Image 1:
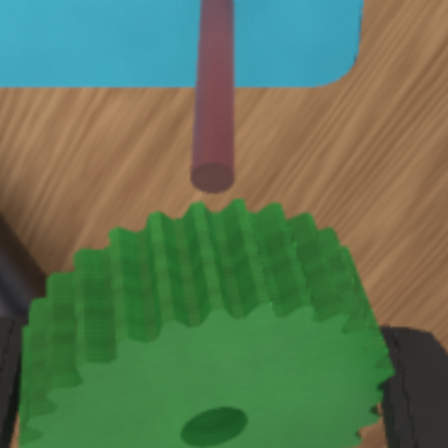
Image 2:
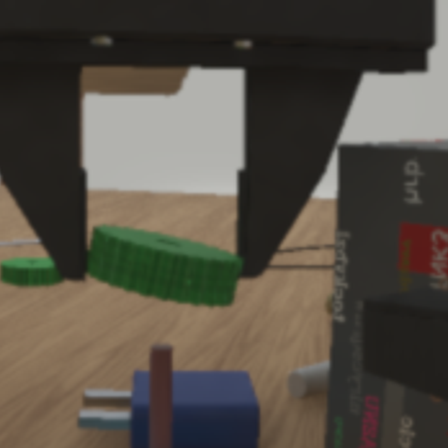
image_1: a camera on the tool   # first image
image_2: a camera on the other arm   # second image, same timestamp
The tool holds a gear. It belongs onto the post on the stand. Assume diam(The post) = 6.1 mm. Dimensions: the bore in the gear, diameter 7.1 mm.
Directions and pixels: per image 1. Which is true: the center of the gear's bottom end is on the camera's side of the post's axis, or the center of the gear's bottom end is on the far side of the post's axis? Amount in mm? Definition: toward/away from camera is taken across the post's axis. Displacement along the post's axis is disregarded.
far side, 3.3 mm
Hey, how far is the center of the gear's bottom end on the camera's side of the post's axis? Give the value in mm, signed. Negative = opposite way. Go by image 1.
-3.3
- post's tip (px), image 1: (212, 178)
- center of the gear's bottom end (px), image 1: (195, 317)
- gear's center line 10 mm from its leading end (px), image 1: (211, 410)
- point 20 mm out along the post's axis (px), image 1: (208, 327)
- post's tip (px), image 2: (161, 346)
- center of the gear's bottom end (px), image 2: (158, 286)
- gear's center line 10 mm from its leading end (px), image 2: (167, 248)
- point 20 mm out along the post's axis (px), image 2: (162, 271)
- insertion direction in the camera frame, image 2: [-0.01, 1.00, 0.08]
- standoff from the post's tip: 16.8 mm
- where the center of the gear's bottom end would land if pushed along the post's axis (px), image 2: (157, 349)
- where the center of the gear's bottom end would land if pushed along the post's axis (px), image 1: (201, 194)
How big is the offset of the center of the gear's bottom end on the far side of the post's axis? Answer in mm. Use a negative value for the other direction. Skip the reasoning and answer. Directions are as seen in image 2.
-3.5
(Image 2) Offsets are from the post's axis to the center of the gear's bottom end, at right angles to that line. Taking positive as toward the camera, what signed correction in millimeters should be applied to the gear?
-3.5 mm
